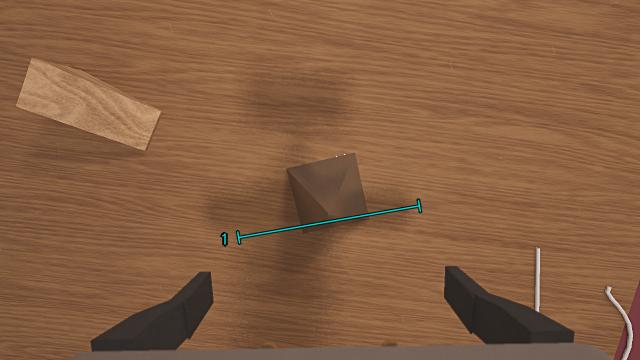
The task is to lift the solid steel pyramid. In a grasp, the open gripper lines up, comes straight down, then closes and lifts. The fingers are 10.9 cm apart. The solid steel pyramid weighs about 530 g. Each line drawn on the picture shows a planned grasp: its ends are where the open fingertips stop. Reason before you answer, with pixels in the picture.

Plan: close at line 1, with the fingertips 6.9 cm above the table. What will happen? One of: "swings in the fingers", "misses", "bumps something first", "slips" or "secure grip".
Open fingertips: (238, 237) and (419, 205)
Way in: clear.
Between the pads: nothing. They close 1.1 cm short of it.
Answer: misses
